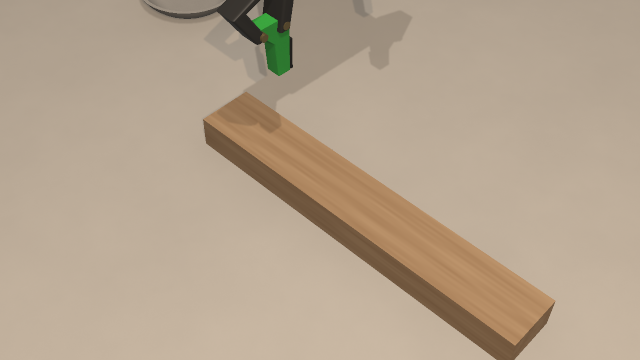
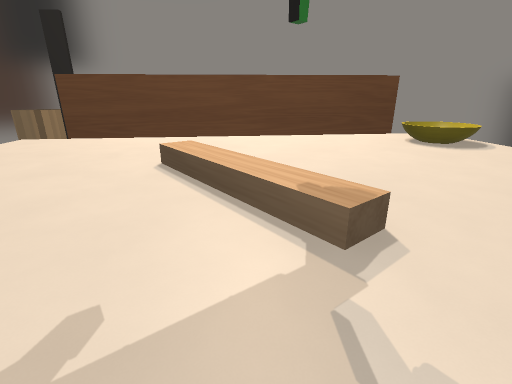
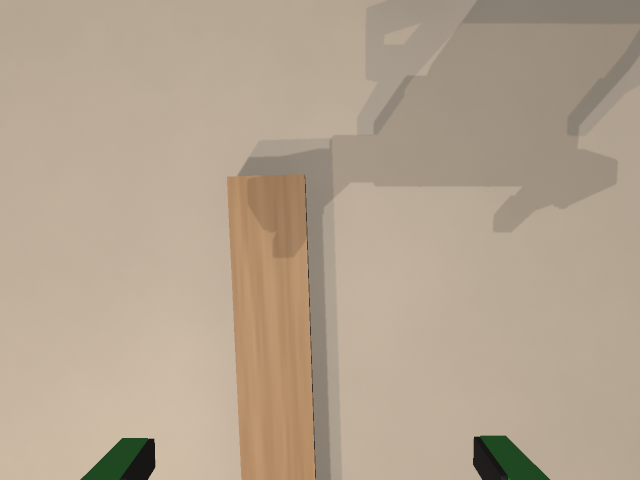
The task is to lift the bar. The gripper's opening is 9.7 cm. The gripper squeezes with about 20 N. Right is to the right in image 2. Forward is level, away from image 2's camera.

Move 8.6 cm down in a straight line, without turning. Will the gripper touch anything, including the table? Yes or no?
No
